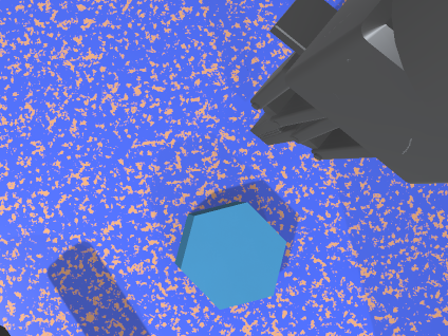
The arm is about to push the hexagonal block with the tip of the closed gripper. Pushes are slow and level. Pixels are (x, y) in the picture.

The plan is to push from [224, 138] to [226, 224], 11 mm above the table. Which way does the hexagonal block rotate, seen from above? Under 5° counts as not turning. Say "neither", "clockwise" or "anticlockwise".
neither
